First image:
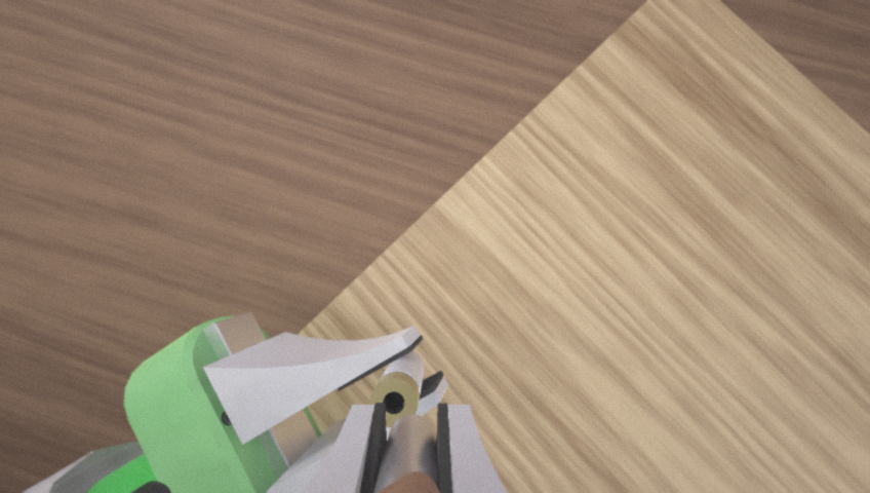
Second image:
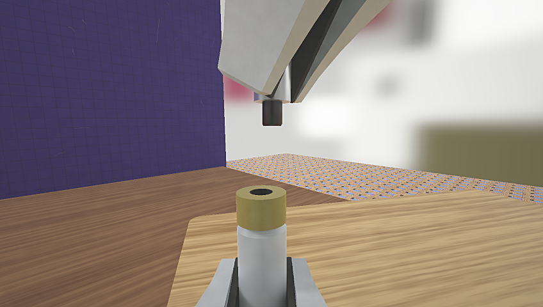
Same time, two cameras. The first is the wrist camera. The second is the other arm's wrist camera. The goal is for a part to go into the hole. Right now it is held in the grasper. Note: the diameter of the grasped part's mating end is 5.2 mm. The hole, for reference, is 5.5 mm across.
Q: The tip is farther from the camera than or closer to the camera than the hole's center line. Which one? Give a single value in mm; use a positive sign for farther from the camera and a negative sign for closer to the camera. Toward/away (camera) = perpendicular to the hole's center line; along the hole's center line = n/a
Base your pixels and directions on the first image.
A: -2.0
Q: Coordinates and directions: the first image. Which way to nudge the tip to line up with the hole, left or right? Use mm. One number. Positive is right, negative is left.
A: -5.8
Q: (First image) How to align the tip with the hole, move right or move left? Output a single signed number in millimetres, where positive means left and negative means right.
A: +5.8
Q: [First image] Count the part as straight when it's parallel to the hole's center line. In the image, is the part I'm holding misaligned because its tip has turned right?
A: No
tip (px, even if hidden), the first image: (413, 426)
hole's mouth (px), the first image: (393, 403)
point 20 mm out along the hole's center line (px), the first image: (381, 436)
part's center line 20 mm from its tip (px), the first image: (408, 477)
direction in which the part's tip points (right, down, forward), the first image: [-0.02, 0.09, 1.00]
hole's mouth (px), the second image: (261, 191)
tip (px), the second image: (272, 125)
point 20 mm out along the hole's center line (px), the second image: (259, 108)
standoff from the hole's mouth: 15.8 mm
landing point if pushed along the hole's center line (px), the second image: (272, 185)
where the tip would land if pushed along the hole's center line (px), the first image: (418, 401)
